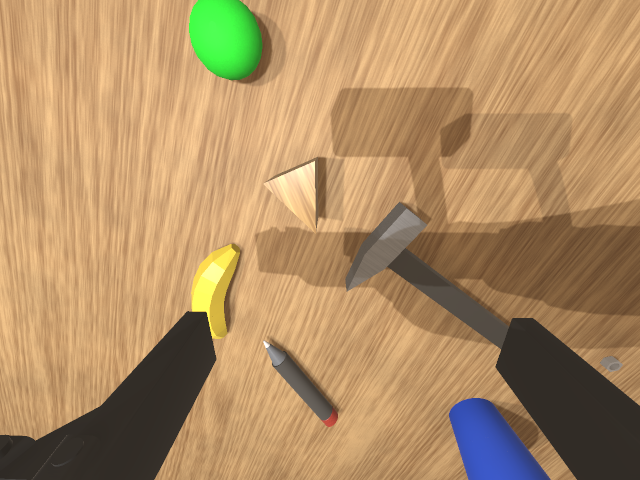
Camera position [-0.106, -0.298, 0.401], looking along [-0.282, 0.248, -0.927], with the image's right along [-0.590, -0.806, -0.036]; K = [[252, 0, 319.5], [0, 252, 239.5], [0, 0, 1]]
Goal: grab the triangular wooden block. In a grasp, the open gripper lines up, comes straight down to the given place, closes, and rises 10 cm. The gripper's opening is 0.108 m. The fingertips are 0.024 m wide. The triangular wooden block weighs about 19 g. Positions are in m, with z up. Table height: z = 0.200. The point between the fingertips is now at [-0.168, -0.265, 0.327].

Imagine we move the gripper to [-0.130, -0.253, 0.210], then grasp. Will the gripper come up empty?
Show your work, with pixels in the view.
Open fingertips: [231, 201] and [370, 202]
Their height above the table: 0.010 m
Way in: clear.
The fingers overlap it by 0.031 m from their tips.
Width at the pads: 0.025 m
Once gripped, the pads press on it about 20° from head-on.
Weight: about 19 g
Center of mass: [301, 188], 0.012 m horizontally from the middle of where it's gripped
The pads can hold that.
Answer: No.

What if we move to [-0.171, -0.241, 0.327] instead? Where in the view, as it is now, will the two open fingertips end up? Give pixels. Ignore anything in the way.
[174, 368] and [444, 376]

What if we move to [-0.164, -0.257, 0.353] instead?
[141, 407] and [526, 420]

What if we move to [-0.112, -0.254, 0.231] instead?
[201, 187] and [361, 188]

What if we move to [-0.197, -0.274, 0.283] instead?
[292, 305] and [487, 308]

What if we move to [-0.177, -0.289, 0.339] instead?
[267, 349] and [613, 357]

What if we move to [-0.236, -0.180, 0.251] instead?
[238, 368] and [370, 371]

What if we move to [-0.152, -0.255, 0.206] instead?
[253, 220] and [386, 221]
